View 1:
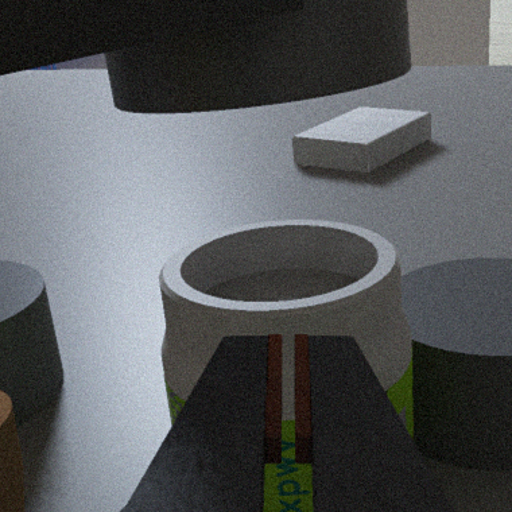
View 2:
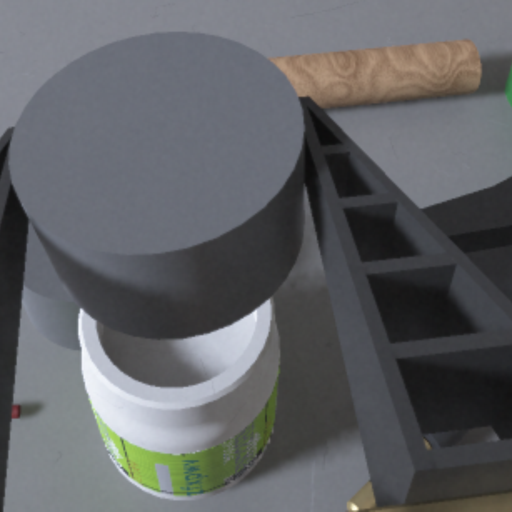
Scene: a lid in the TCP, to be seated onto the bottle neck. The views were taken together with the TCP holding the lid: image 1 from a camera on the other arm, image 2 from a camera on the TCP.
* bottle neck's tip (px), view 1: [279, 259]
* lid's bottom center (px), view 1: [262, 85]
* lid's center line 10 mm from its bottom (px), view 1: [255, 29]
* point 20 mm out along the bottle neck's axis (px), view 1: [271, 166]
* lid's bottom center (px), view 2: [178, 220]
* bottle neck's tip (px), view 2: [176, 309]
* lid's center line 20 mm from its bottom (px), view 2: [164, 163]
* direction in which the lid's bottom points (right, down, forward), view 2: [0.08, 0.69, 0.72]
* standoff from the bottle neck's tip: 36 mm
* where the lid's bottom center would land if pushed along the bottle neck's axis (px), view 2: [187, 308]
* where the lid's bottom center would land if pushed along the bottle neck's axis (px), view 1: [277, 264]
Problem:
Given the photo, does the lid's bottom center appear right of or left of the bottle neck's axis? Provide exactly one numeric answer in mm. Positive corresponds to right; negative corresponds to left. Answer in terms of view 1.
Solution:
0
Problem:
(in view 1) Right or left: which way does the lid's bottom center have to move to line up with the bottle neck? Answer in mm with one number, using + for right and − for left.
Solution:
0
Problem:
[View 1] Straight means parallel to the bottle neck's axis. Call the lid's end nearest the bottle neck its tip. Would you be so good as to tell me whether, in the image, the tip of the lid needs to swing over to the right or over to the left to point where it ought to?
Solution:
It needs to swing 2° over to the left.
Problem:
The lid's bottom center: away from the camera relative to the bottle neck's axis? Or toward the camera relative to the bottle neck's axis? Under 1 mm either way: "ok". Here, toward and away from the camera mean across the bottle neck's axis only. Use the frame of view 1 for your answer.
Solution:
toward
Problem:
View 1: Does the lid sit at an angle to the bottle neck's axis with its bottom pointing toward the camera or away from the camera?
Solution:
toward
